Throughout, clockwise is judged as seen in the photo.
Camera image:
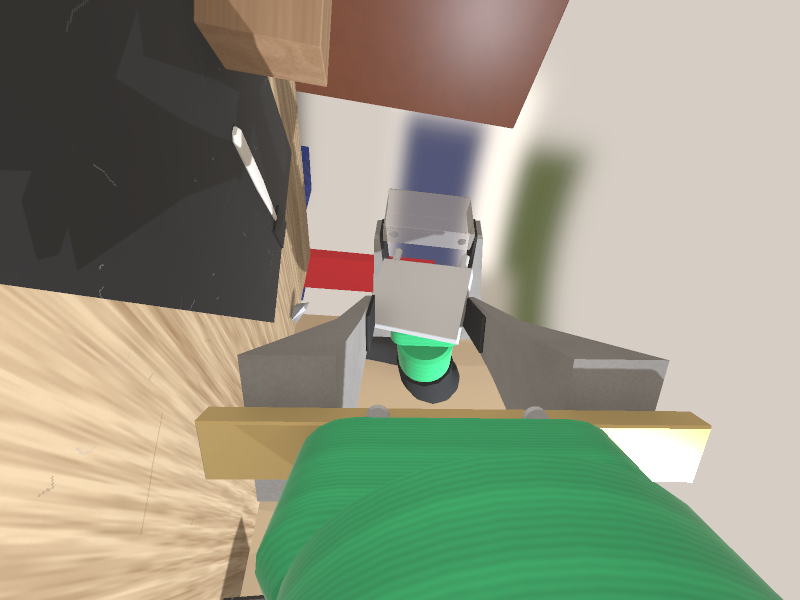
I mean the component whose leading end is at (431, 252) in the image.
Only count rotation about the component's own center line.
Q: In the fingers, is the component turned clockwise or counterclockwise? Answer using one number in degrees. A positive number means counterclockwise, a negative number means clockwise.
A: 18
